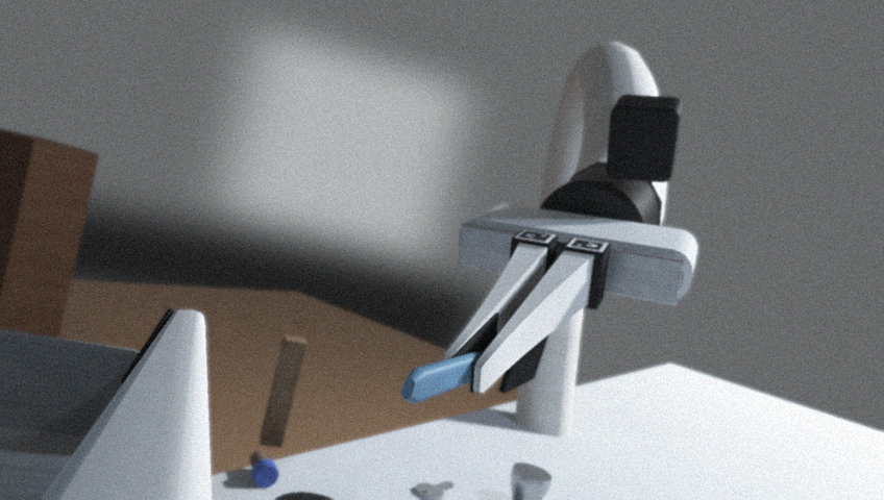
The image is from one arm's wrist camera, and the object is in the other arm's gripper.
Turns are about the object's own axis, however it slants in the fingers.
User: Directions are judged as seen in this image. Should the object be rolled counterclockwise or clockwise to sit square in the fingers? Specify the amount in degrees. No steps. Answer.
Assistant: Counterclockwise, 9 deg

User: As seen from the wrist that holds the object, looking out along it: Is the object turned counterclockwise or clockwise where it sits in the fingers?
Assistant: Counterclockwise
